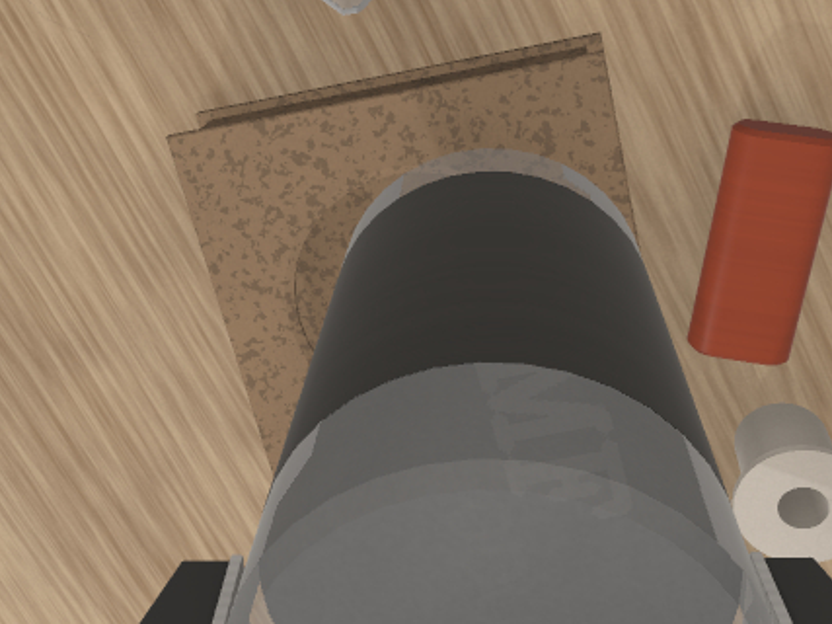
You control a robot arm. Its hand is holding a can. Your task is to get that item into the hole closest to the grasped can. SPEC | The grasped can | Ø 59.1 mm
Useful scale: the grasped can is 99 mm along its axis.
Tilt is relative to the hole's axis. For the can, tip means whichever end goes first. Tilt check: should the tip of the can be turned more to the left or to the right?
right

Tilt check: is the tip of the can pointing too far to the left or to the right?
left

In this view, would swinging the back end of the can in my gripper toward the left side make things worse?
No

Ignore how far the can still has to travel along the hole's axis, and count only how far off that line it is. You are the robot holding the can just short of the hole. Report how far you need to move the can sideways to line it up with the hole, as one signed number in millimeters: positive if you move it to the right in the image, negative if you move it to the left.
-12.2 mm

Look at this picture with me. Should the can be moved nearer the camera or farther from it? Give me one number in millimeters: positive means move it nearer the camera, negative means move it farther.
-16.0 mm

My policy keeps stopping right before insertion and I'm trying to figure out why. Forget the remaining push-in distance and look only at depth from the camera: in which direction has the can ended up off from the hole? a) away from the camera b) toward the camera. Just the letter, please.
b
